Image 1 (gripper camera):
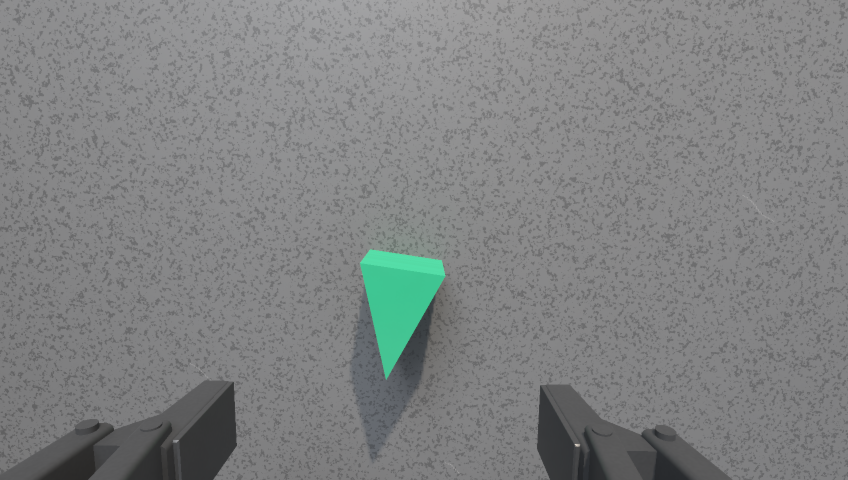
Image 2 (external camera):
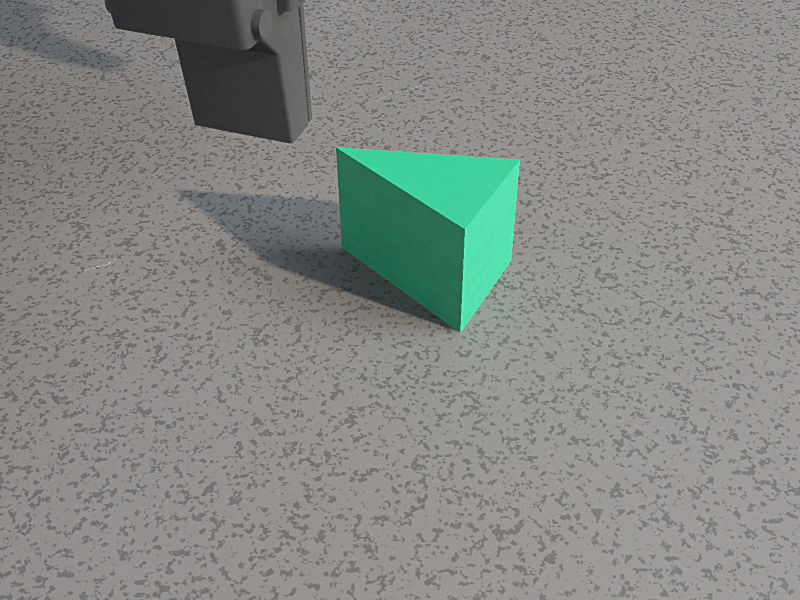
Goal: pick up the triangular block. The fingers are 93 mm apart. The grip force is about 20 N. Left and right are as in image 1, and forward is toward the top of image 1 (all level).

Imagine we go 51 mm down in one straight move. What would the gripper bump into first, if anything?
Nothing
